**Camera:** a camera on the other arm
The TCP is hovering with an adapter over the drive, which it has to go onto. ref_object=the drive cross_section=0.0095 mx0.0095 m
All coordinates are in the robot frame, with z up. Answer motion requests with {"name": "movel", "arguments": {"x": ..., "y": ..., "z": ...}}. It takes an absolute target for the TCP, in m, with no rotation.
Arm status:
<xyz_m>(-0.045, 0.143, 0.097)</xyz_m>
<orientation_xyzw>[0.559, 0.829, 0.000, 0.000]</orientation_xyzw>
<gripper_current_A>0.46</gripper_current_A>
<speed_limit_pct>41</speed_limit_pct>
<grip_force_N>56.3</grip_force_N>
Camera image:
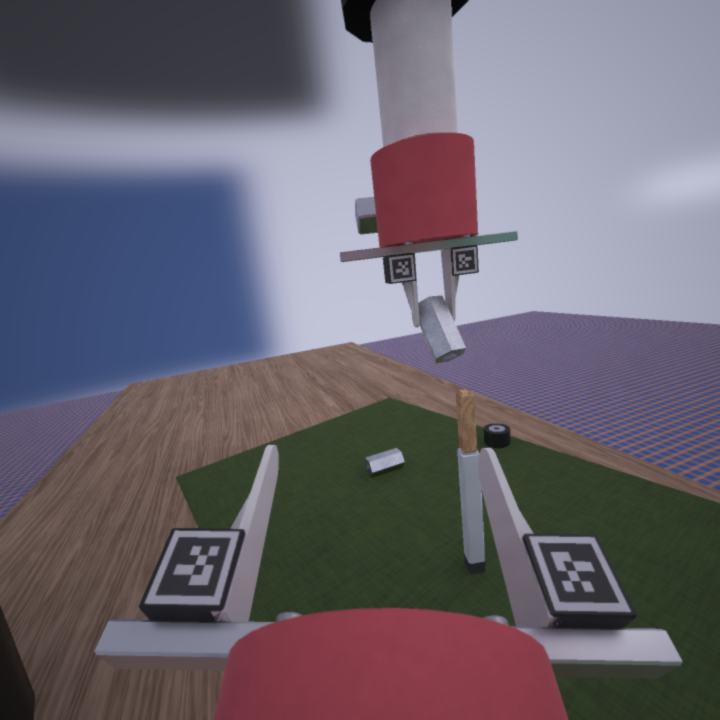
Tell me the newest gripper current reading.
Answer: 0.46 A
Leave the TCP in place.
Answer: {"name": "movel", "arguments": {"x": -0.045, "y": 0.143, "z": 0.097}}
